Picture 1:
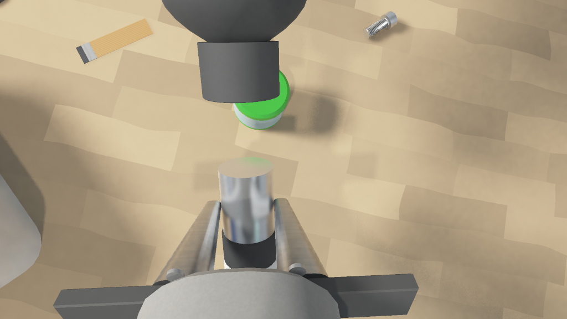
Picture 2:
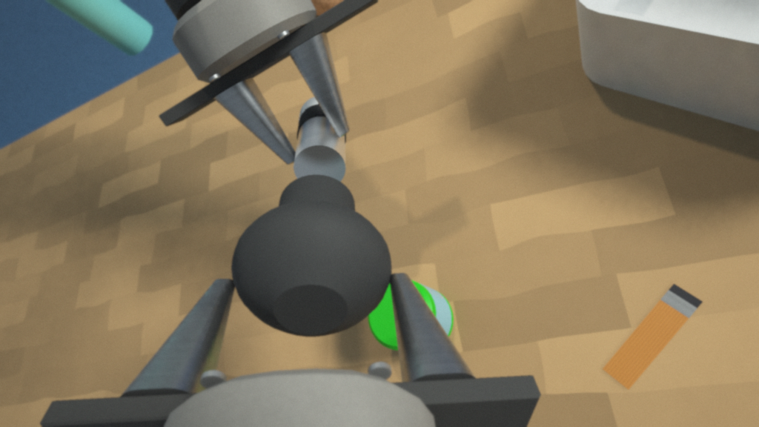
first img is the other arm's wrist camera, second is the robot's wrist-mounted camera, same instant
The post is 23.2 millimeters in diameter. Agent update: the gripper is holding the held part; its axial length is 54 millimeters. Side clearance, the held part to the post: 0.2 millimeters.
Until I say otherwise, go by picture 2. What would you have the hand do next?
It's lined up and straight, so guide it straight on.
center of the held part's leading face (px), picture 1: (241, 95)
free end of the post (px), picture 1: (245, 166)
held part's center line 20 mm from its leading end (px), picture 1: (238, 40)
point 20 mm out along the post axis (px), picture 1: (243, 120)
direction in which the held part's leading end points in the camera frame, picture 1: [0.01, 0.93, 0.36]
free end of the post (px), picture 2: (319, 168)
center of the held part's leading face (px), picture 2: (317, 206)
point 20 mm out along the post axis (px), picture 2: (318, 192)
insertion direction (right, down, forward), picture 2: [-0.08, -0.59, 0.81]
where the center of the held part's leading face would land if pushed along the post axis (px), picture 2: (319, 168)
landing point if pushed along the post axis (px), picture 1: (245, 166)
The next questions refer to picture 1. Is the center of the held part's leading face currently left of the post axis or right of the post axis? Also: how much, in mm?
0 mm
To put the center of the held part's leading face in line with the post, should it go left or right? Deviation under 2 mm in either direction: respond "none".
none
